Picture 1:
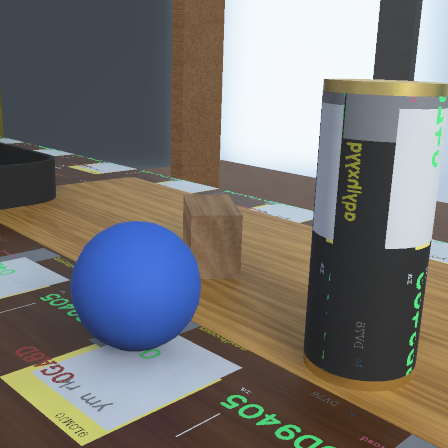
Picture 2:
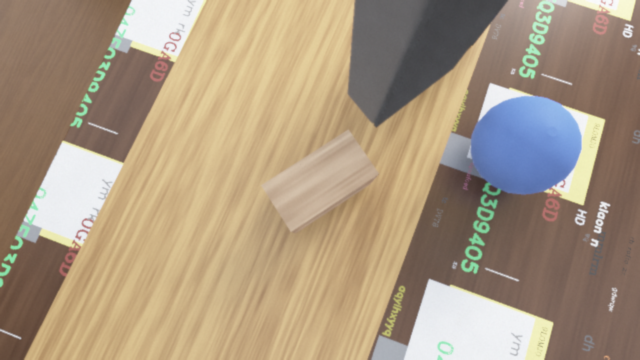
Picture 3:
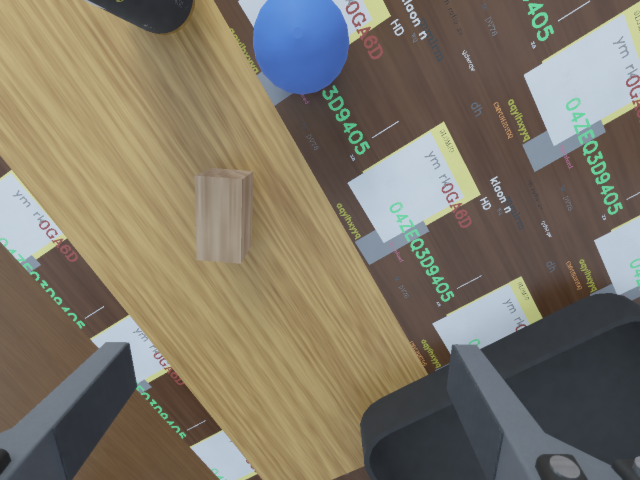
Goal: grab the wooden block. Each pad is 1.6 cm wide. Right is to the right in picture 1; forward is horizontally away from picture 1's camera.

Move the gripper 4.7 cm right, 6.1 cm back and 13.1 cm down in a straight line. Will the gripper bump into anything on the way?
No
